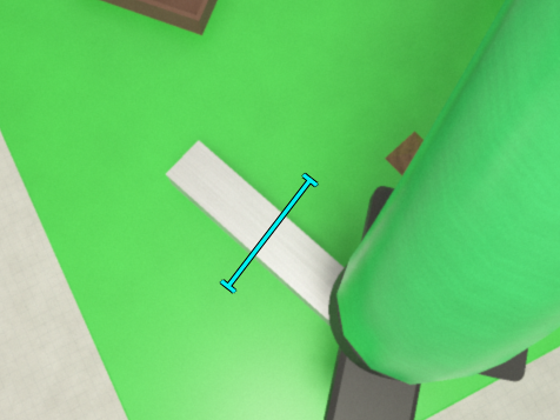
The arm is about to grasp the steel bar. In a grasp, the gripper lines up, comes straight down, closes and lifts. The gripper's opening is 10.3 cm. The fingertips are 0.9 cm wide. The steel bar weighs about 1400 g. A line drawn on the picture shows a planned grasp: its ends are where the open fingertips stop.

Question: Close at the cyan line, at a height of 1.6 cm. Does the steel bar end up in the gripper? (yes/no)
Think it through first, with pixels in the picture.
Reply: Open fingertips: (228, 286) and (310, 180)
Way in: clear.
The fingers overlap it by 1.3 cm from their tips.
Width at the pads: 3.6 cm
Once gripped, the pads press on it about 5° from head-on.
Weight: about 1400 g
Center of mass: (266, 235), 0.1 cm horizontally from the middle of where it's gripped
The pads can hold that.
Answer: yes
